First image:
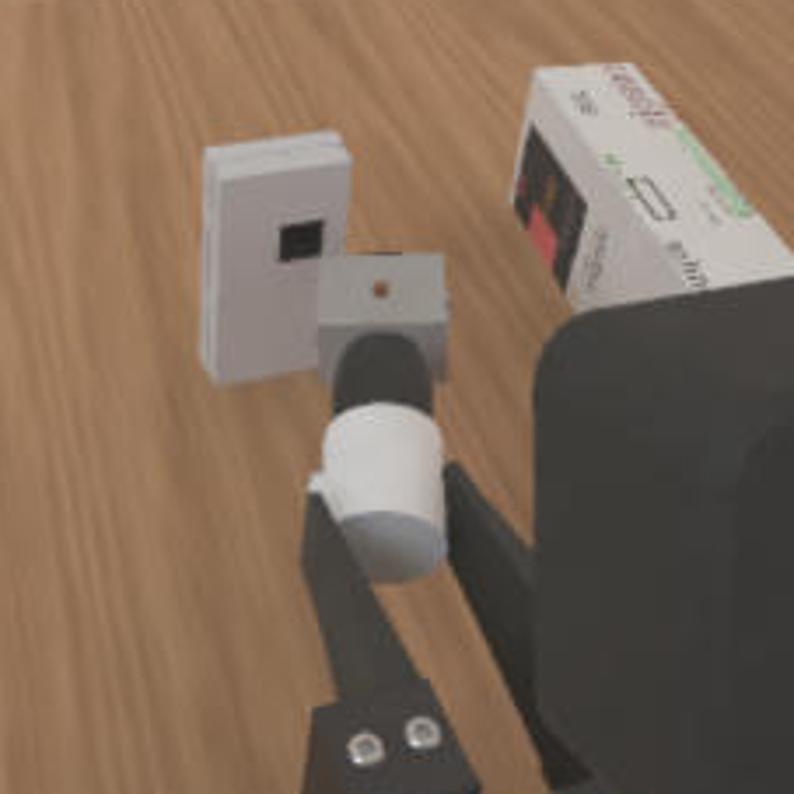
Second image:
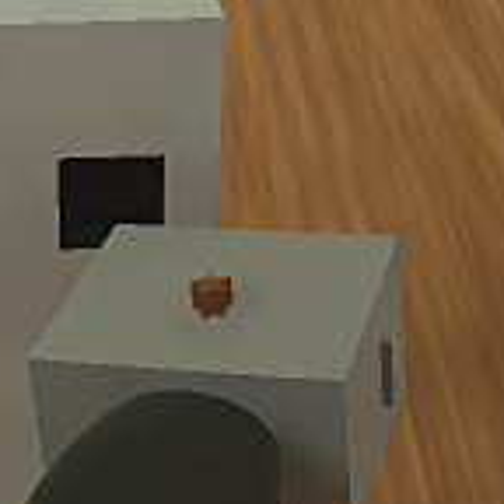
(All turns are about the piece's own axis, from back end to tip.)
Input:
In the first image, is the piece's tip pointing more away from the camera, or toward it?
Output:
away

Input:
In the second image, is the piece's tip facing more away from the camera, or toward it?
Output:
away

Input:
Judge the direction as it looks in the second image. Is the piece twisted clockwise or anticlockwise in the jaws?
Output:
anticlockwise
